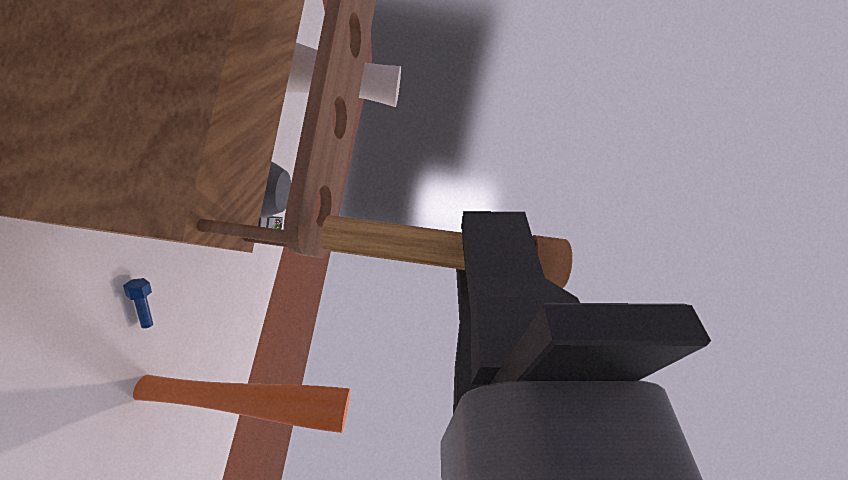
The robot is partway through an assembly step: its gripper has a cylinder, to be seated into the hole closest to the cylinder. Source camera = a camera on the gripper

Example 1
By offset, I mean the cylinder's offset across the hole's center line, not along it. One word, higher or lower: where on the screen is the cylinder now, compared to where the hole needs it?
lower
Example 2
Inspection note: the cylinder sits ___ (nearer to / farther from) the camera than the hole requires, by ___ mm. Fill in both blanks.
Nearer to, 9 mm
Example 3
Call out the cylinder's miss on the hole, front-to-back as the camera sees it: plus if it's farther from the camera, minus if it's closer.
-9 mm
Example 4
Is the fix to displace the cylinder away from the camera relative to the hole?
Yes
